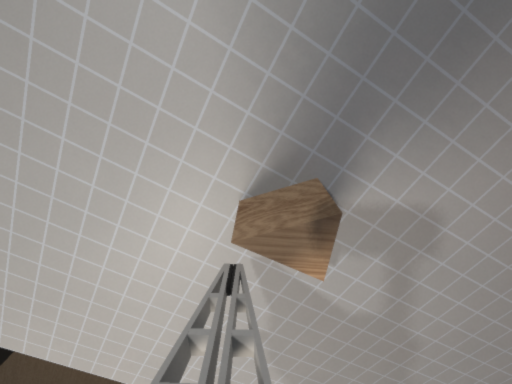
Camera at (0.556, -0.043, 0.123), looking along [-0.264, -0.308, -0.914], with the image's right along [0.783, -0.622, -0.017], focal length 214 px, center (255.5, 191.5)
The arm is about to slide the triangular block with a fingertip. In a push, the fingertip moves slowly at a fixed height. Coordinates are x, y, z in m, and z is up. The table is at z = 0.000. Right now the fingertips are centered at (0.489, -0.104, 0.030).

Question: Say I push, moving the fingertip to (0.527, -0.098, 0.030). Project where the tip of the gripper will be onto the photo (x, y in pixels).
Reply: (281, 226)

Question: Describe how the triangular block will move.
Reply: It slides, and turns clockwise by about 20° (seen from above).

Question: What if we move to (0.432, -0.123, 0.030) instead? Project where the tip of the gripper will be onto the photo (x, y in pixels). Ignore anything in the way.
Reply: (187, 325)

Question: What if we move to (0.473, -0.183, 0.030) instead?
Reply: (289, 348)
